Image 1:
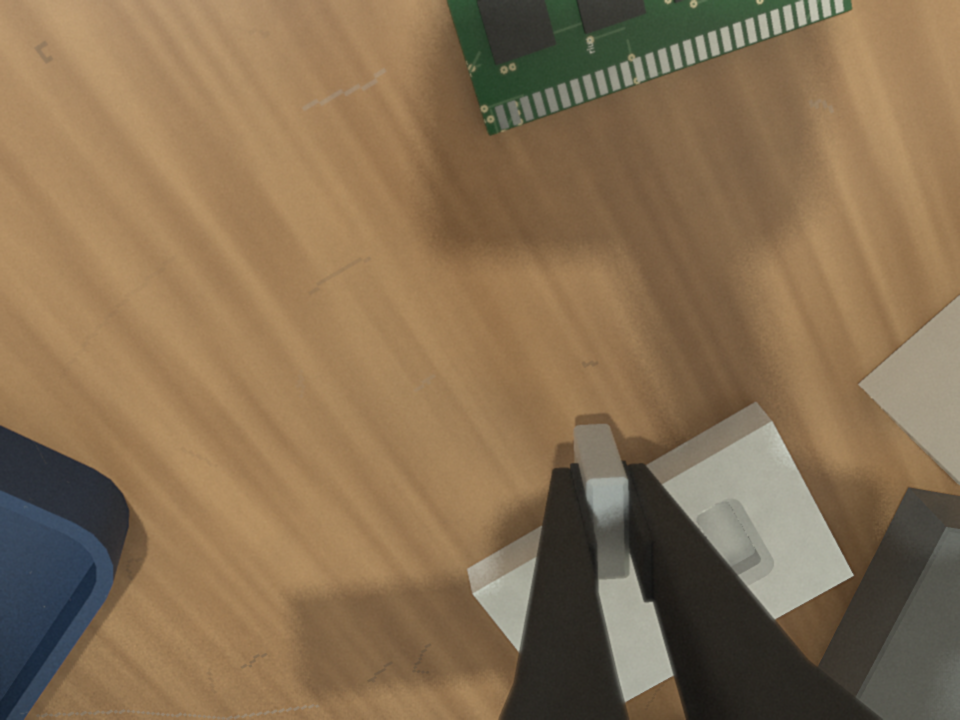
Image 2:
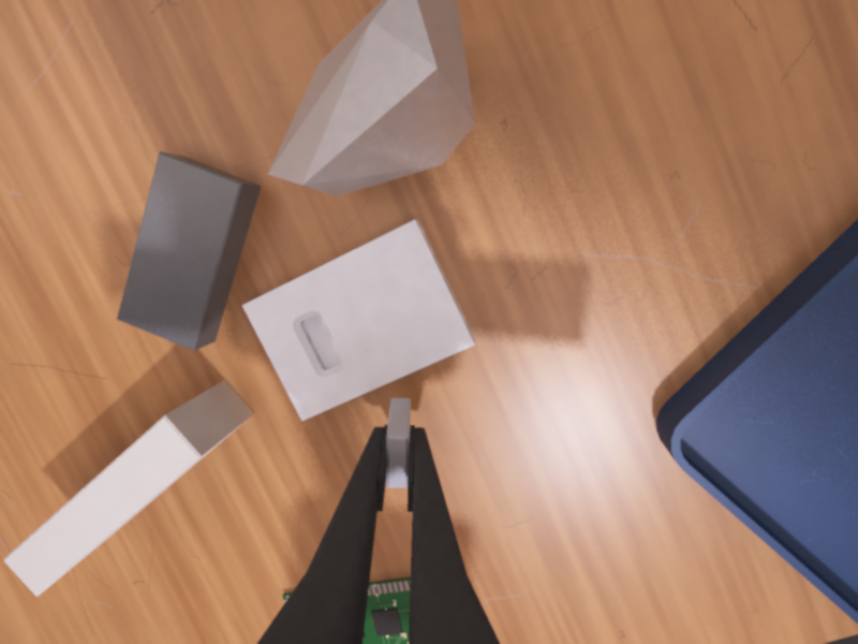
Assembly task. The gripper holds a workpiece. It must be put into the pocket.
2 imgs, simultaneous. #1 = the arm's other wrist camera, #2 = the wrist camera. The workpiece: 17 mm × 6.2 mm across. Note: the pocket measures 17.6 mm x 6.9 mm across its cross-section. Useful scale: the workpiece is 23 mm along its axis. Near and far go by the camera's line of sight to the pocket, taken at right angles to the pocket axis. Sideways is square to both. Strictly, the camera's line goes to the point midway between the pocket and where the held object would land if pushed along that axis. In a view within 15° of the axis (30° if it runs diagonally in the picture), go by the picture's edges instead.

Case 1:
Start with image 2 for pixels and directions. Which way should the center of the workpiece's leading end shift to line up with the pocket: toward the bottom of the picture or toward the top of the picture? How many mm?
23 mm up

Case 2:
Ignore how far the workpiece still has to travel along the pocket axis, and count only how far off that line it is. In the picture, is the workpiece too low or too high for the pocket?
It's too low in the picture.

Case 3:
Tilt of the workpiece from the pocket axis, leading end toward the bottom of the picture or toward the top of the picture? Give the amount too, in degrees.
9 degrees up

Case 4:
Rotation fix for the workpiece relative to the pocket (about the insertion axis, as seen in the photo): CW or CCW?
CCW

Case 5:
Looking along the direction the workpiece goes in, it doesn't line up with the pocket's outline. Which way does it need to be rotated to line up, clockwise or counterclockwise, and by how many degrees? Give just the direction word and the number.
counterclockwise 28

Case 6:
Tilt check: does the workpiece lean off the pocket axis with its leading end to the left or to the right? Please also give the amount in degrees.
7 degrees left

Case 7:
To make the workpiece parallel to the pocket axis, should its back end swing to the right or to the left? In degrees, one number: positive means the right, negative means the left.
-7

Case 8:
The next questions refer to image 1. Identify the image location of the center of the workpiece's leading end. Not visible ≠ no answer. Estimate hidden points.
x=592, y=468

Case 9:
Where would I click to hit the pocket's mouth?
x=732, y=545

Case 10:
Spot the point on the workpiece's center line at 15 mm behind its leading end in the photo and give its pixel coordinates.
x=602, y=507

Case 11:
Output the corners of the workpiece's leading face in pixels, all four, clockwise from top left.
x=578, y=428, x=604, y=426, x=606, y=508, x=580, y=509

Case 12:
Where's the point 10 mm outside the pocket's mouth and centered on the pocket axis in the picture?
x=753, y=578

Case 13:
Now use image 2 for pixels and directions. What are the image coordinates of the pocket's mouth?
x=318, y=344

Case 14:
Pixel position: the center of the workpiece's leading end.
x=400, y=421

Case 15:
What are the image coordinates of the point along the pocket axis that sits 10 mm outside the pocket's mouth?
x=308, y=351

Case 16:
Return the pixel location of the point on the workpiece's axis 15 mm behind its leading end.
x=398, y=446

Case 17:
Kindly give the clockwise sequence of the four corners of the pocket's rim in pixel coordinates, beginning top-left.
x=296, y=323, x=315, y=315, x=340, y=364, x=321, y=373

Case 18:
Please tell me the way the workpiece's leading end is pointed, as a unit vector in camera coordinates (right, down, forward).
[-0.01, -0.32, 0.95]

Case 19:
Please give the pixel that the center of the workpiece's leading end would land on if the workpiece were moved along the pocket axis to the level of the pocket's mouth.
x=402, y=418

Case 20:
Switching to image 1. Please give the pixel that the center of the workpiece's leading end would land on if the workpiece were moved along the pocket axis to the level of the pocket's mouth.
x=589, y=461

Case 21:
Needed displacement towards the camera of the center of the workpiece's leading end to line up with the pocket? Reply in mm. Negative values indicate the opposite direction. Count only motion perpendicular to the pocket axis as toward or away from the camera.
-32

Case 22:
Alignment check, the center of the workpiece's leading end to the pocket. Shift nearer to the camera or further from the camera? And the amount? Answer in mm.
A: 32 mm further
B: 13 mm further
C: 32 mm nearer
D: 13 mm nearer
A

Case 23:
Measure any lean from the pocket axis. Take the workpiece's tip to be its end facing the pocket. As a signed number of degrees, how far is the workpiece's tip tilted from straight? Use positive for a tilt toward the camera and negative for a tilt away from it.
-11°

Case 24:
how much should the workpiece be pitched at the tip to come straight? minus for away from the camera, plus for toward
+11°

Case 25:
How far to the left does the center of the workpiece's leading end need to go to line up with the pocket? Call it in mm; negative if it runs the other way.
-15

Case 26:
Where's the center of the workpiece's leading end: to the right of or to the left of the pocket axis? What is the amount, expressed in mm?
15 mm left
